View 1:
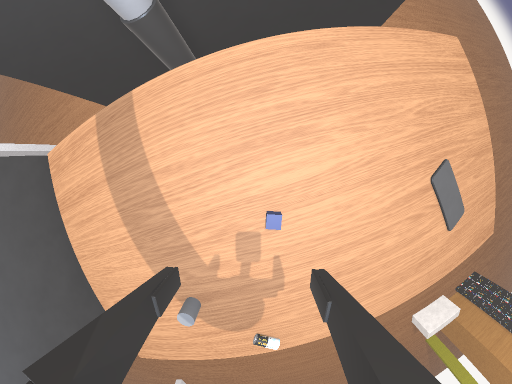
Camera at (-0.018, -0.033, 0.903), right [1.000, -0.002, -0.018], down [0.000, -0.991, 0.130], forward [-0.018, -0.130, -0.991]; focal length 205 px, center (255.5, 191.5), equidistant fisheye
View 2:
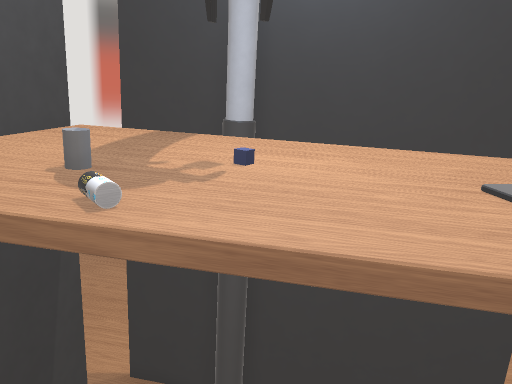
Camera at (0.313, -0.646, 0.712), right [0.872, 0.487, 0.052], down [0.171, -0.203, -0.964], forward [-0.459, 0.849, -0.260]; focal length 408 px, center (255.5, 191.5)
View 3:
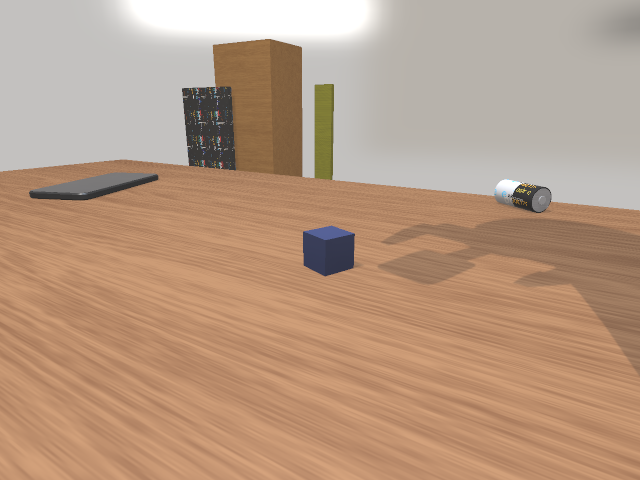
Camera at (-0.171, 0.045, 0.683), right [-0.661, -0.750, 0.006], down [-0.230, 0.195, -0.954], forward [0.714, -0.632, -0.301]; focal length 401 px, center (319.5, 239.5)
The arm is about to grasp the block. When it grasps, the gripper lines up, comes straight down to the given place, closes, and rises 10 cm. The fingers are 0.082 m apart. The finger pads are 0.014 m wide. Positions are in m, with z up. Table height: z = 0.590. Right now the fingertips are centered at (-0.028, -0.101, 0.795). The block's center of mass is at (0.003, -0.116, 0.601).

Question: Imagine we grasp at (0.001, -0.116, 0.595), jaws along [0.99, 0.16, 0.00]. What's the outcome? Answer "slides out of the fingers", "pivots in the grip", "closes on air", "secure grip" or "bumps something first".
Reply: secure grip
